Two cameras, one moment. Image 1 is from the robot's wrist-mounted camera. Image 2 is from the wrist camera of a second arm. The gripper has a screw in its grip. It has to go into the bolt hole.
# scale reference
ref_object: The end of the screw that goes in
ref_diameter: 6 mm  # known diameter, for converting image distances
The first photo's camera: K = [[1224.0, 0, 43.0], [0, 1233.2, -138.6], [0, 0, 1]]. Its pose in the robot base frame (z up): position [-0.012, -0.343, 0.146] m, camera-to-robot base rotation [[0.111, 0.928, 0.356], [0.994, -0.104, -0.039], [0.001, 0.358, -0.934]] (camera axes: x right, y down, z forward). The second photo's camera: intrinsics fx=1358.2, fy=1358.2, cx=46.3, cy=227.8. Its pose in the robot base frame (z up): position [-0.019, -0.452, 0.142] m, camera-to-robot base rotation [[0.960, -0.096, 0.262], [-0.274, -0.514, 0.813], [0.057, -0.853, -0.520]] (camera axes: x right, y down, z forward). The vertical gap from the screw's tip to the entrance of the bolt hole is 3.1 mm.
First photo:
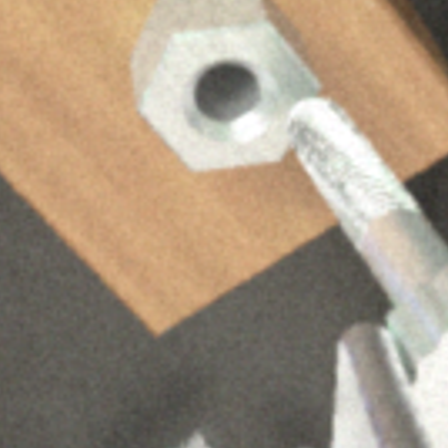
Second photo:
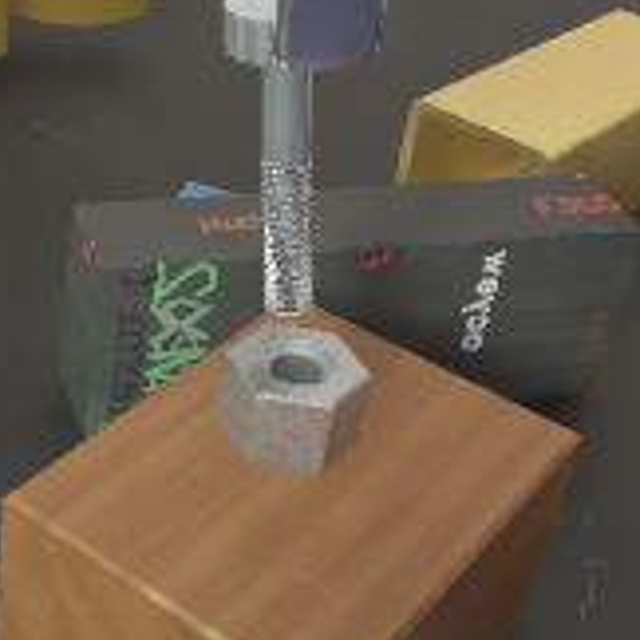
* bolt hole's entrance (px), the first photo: (229, 101)
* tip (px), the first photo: (315, 124)
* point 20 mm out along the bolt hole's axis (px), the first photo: (263, 231)
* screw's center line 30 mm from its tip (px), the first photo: (444, 308)
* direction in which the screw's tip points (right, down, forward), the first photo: [-0.10, -0.24, 0.97]
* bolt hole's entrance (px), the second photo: (298, 361)
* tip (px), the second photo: (287, 305)
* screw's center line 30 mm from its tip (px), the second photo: (286, 86)
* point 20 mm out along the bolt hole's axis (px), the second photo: (324, 224)
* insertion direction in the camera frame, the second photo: [-0.06, 0.85, 0.52]
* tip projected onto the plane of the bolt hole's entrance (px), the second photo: (284, 324)
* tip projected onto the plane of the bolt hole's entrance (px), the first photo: (308, 107)
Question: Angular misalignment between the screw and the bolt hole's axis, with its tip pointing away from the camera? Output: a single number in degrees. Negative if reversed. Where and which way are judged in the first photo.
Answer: 5
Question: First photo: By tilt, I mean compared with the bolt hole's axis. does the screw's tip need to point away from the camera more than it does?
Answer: no
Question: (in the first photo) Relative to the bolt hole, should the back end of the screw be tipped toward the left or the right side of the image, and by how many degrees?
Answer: Toward the left side, 8 degrees
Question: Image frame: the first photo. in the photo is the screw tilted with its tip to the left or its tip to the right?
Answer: left
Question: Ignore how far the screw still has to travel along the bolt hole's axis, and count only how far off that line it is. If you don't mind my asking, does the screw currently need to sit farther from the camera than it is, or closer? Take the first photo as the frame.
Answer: closer
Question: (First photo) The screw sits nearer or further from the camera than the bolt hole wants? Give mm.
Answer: Further, 3.2 mm.
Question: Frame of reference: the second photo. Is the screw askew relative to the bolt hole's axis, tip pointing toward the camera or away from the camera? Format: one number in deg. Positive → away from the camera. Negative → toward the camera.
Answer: -2
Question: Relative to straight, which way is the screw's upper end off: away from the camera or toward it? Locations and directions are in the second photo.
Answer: Its upper end is off away from the camera.
